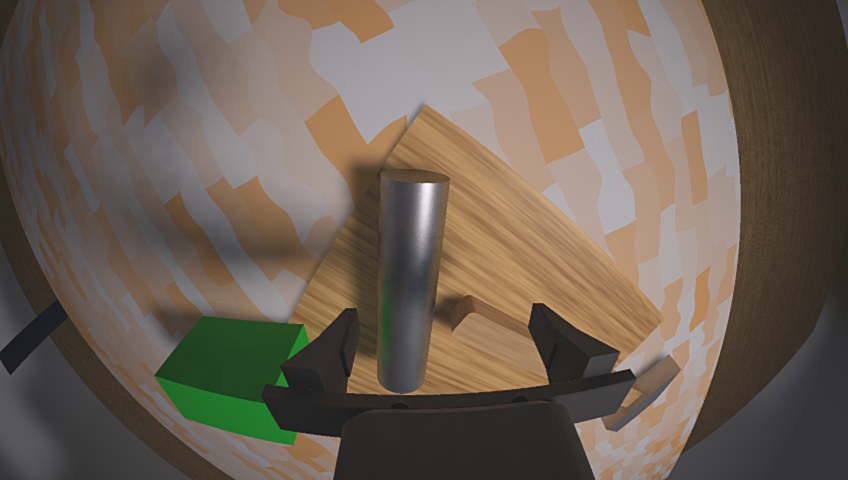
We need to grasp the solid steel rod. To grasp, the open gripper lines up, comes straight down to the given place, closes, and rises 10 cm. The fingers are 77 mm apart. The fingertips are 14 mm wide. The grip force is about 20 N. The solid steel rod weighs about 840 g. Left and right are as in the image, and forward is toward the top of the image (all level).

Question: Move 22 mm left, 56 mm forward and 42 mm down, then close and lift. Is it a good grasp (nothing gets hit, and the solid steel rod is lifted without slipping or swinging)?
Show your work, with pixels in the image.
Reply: Open fingertips: (322, 175) and (475, 171)
Their height above the table: 8 mm
Way in: clear.
The fingers overlap it by 25 mm from their tips.
Width at the pads: 32 mm
Once gripped, the pads press on it head-on.
Weight: about 840 g
Center of mass: (406, 295), 64 mm horizontally from the middle of where it's gripped
That's more twist than the pads can resist.
Answer: No.

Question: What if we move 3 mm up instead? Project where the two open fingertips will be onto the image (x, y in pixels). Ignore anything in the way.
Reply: (357, 324) and (531, 319)

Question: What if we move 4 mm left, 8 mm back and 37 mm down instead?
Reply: (363, 289) and (500, 287)

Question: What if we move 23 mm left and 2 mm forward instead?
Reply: (309, 315) and (480, 315)
